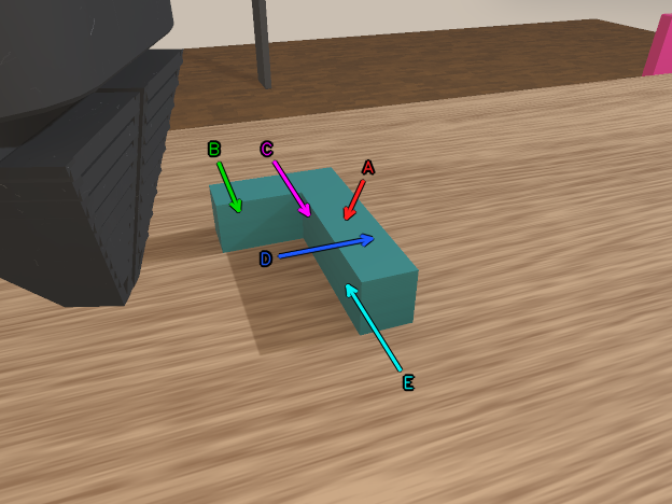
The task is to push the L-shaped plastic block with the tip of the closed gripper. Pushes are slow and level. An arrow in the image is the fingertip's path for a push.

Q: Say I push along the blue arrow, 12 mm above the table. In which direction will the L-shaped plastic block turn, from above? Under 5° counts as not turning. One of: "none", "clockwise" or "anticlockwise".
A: anticlockwise

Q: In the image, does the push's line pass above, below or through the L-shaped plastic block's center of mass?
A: Below it

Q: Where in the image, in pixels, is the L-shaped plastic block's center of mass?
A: [316, 230]

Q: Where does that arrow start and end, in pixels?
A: From [279, 256] to [371, 238]
